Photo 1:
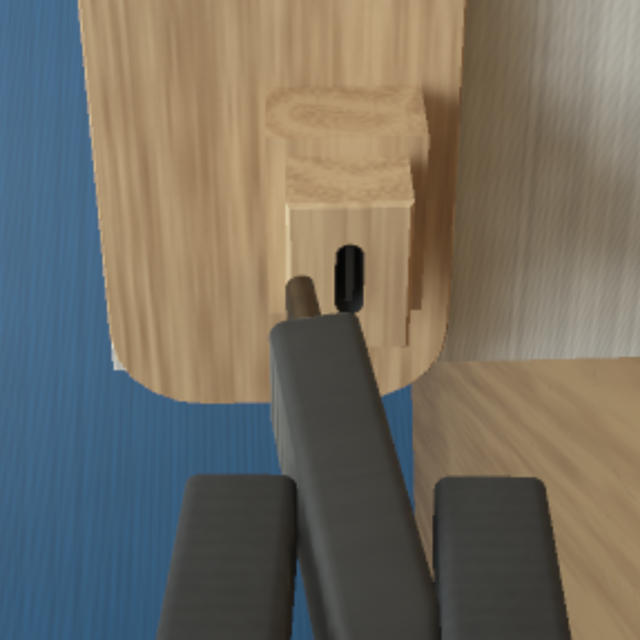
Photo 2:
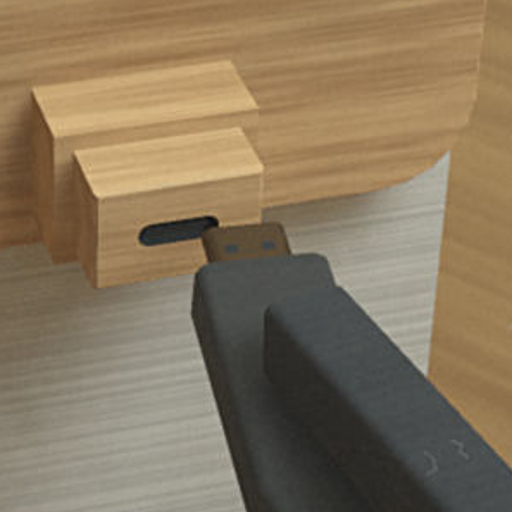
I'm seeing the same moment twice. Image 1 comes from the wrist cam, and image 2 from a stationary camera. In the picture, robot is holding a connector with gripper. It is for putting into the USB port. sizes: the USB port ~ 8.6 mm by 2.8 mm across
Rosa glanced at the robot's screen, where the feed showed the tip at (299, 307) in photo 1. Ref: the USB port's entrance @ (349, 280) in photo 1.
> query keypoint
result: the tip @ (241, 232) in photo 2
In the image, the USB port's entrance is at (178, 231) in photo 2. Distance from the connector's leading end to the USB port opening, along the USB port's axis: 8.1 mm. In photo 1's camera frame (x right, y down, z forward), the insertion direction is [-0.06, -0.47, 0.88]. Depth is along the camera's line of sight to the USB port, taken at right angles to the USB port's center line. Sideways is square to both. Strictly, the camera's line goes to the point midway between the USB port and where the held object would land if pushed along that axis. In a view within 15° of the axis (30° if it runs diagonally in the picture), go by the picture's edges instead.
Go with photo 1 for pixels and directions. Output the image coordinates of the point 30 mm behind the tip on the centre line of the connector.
(371, 612)
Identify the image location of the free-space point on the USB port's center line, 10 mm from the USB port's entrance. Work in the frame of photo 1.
(354, 353)
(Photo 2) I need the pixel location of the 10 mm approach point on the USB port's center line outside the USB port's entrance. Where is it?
(209, 289)
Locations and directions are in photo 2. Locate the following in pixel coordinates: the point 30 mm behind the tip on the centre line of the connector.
(316, 470)
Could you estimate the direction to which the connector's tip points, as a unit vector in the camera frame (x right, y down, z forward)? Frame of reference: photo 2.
[-0.18, -0.65, 0.74]
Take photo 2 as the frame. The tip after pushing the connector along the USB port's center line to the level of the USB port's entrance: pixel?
(216, 186)
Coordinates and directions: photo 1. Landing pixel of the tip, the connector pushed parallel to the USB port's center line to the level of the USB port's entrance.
(298, 249)
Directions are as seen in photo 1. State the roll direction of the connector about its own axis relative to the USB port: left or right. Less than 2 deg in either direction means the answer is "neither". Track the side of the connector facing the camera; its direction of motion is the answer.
neither
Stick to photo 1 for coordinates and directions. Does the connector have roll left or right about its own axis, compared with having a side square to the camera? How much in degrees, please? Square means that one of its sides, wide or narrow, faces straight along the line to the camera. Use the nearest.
Right, 8.9 deg
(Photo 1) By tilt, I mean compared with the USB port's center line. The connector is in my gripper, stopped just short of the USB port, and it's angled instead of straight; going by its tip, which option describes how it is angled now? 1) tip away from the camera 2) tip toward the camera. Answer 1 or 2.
2
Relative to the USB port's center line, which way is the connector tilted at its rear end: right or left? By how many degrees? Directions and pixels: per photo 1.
Right, 9.2 deg
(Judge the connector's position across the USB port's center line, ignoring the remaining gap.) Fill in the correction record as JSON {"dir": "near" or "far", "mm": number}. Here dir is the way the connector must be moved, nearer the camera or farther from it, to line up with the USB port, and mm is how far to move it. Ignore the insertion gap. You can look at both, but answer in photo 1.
{"dir": "far", "mm": 3.9}
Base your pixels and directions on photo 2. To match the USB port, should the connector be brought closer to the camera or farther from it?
Farther
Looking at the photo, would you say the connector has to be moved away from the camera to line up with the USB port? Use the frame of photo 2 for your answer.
Yes
